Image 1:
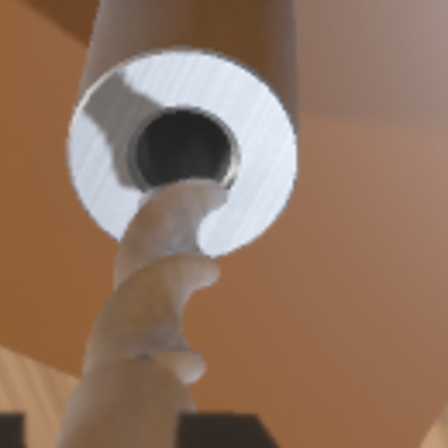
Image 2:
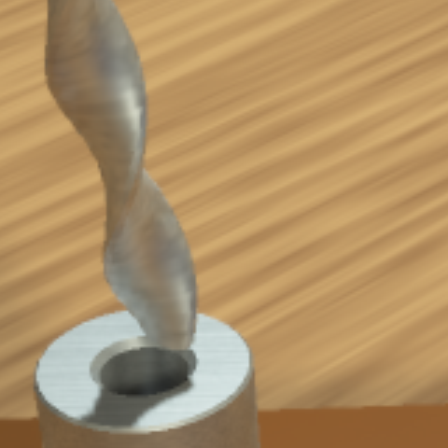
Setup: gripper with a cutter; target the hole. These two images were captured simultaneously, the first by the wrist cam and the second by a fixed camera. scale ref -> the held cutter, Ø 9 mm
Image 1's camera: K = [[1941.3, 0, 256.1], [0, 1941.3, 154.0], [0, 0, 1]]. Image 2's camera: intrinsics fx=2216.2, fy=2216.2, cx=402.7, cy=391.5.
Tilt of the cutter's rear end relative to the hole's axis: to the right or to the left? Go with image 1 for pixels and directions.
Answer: Left

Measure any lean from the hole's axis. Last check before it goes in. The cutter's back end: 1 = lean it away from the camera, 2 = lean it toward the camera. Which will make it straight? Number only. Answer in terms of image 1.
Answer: 1

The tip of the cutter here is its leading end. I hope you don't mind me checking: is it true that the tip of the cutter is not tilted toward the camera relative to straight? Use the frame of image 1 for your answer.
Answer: Yes

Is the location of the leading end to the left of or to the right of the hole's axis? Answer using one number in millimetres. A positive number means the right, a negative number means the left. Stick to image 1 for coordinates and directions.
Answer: +0.4

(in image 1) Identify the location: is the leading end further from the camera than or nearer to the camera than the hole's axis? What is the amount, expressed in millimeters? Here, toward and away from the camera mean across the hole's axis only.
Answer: Further, 2.8 mm

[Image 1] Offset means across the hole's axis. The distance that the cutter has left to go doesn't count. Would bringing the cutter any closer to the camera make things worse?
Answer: No
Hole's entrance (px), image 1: (183, 158)
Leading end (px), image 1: (183, 200)
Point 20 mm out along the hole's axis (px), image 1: (174, 250)
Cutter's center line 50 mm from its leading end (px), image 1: (137, 395)
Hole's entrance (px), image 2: (143, 365)
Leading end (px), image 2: (165, 329)
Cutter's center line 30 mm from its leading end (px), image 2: (96, 81)
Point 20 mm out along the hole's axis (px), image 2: (125, 195)
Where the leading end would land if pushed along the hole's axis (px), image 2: (168, 357)
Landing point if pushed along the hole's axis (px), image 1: (184, 185)

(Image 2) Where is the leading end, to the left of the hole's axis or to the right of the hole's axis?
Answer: Right

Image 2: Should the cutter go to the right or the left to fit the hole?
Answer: It should go to the left.
